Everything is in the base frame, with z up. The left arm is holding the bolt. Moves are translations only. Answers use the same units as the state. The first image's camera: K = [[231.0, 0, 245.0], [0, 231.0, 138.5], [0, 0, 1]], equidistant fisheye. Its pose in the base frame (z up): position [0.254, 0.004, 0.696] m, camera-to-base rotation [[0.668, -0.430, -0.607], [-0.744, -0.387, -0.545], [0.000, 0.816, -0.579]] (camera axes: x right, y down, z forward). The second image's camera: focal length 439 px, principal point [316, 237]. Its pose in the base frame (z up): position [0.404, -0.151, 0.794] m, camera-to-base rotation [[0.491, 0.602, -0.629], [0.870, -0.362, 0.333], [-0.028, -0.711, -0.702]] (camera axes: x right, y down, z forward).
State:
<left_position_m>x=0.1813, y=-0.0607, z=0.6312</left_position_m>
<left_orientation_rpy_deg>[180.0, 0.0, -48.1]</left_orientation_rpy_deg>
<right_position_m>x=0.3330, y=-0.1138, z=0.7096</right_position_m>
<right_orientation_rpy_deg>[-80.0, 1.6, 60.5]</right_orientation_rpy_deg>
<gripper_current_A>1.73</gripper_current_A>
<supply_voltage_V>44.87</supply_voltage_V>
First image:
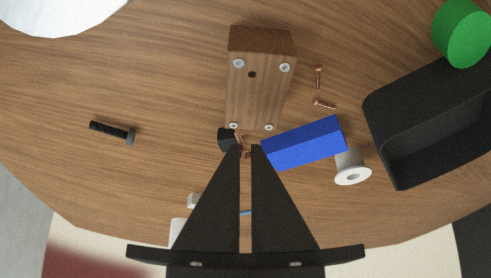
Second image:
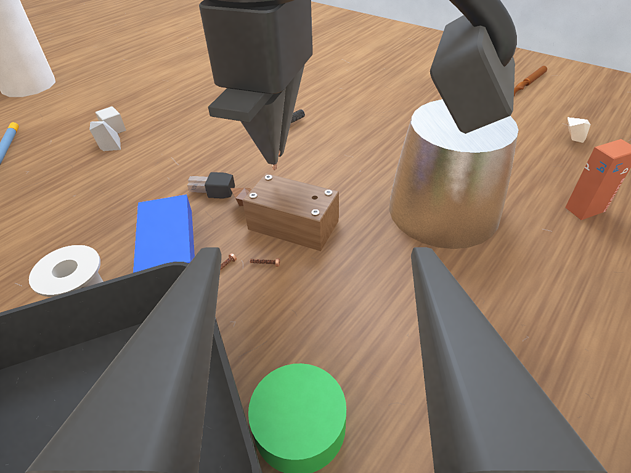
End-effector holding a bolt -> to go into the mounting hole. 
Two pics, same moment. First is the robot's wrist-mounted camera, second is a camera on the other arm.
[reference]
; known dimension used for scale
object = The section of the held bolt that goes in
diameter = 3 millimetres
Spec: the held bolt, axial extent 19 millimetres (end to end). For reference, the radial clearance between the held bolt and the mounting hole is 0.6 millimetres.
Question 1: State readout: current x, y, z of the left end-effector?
x=0.1813, y=-0.0607, z=0.6312

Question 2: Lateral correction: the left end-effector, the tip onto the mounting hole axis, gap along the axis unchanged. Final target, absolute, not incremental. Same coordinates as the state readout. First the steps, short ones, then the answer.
Now at x=0.1813, y=-0.0607, z=0.6312
Move by x=0.0287, y=0.0149, z=0.0000
x: 0.1813 + 0.0287 = 0.2100
y: -0.0607 + 0.0149 = -0.0458
z: 0.6312 + 0.0000 = 0.6312
Answer: x=0.2100, y=-0.0458, z=0.6312
